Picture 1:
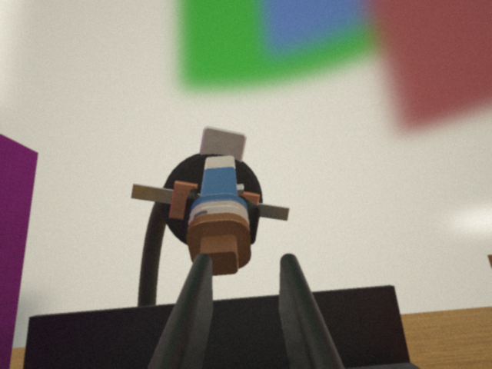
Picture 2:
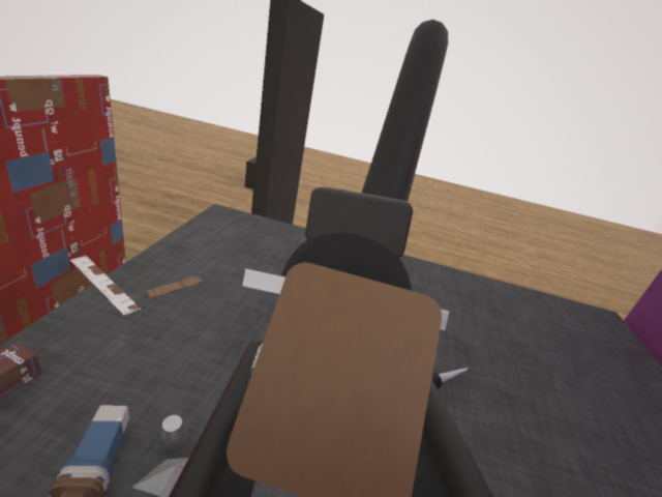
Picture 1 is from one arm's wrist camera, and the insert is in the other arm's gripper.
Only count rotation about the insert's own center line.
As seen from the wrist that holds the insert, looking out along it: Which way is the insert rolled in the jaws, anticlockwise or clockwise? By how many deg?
15.9 degrees clockwise
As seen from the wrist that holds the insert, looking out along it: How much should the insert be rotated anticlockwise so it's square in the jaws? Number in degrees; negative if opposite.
15.9
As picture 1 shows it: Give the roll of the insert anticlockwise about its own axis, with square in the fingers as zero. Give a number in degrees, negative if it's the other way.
15.9
